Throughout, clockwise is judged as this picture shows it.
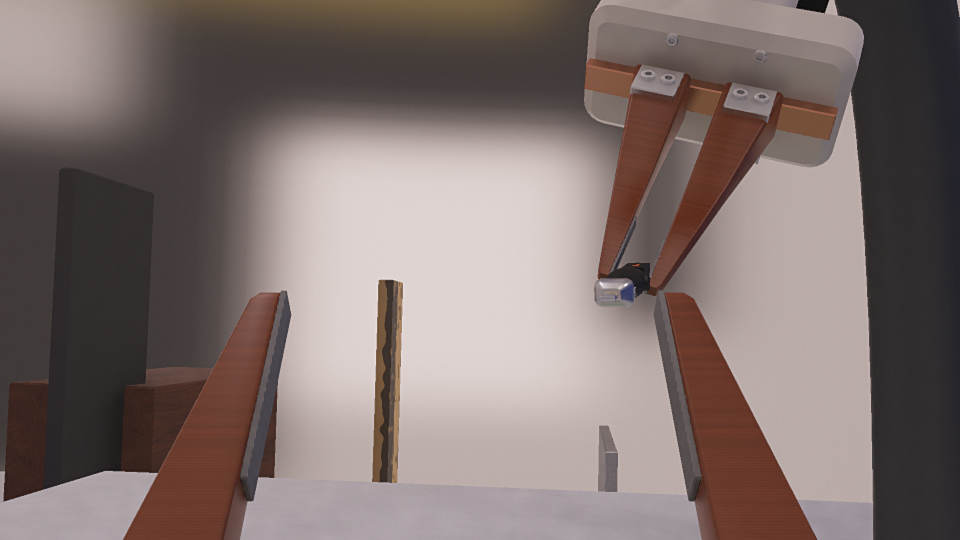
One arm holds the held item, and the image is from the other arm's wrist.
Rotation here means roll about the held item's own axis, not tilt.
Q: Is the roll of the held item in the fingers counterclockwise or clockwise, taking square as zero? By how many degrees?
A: 15° counterclockwise
